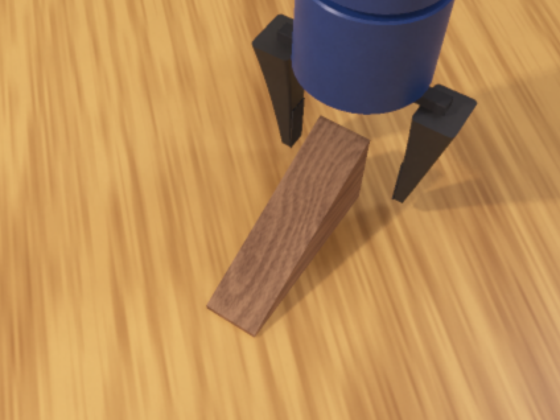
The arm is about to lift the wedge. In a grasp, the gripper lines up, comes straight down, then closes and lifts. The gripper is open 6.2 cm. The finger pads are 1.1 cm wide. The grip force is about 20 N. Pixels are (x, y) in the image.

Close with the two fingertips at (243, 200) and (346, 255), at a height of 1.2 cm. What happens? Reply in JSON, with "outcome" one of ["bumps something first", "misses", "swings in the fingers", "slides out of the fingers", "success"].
{"outcome": "success"}
